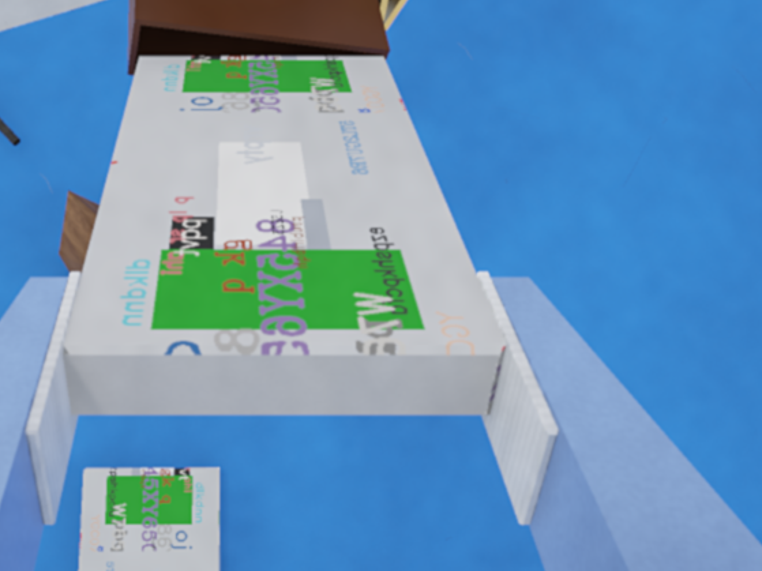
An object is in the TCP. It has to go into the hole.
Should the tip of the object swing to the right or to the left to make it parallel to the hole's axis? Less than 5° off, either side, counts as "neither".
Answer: neither

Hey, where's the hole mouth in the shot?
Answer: x=258, y=62

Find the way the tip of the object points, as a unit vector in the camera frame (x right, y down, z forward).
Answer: [0.00, -0.56, 0.83]

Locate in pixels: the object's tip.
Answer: x=260, y=80

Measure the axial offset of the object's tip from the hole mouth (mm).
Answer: 6

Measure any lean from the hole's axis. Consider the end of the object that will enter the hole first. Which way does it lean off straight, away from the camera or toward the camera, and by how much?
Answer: Away from the camera, 22°

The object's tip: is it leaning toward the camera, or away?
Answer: away

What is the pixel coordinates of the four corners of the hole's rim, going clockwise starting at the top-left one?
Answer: x=140, y=24, x=382, y=54, x=363, y=96, x=133, y=71

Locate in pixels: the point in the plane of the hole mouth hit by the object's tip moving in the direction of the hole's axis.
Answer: x=259, y=63

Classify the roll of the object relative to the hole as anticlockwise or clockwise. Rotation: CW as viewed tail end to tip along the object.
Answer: Anticlockwise

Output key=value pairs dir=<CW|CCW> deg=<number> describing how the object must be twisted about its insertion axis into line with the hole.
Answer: dir=CW deg=11

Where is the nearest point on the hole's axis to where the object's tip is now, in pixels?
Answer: x=260, y=79

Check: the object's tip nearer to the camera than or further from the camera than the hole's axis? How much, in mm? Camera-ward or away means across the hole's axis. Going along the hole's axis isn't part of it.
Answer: 0 mm

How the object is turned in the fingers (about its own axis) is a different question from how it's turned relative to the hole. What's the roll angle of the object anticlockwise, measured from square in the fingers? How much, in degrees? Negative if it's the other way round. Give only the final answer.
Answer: 0
